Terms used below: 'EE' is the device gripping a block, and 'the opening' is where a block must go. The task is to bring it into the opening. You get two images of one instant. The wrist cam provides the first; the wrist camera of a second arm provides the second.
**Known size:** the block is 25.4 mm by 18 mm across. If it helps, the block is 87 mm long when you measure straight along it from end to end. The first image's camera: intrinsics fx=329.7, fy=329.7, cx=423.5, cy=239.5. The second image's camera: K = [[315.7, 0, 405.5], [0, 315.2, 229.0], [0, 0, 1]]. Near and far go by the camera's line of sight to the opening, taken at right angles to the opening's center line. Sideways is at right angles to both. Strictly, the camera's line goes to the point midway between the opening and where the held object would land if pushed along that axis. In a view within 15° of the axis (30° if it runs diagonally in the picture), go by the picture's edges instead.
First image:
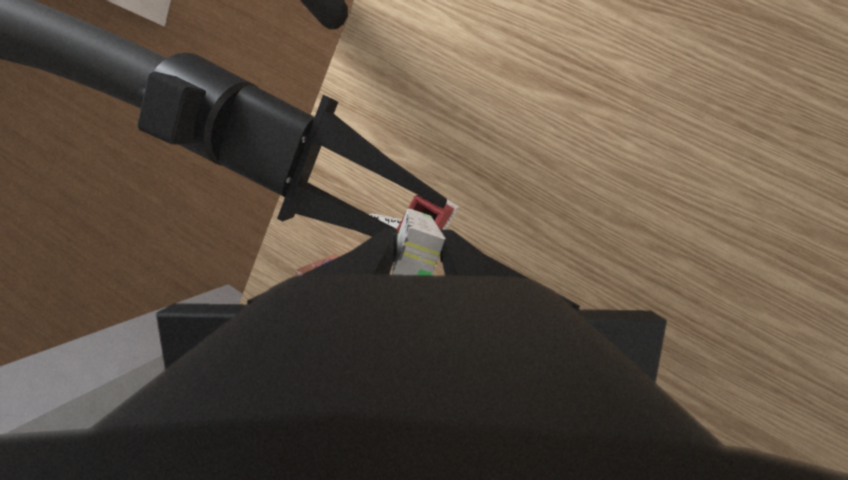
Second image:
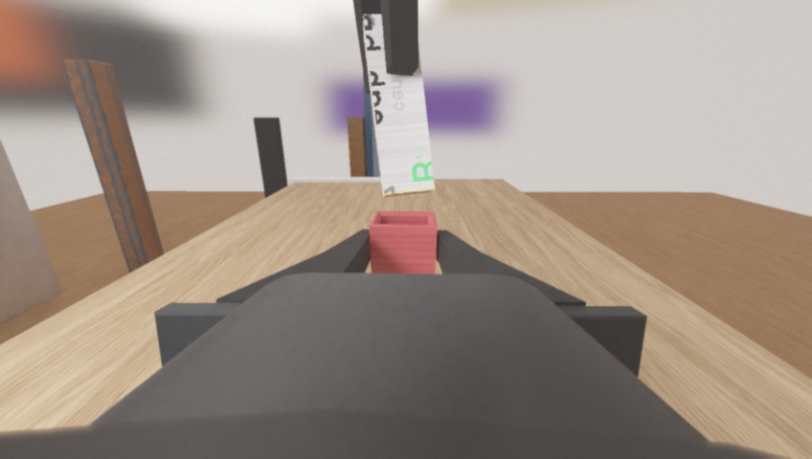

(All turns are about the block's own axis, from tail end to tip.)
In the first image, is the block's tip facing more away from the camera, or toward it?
away
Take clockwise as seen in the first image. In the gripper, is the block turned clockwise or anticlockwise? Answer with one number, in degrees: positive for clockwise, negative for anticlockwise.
19
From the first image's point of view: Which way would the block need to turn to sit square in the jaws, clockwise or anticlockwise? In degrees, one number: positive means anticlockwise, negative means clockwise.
19
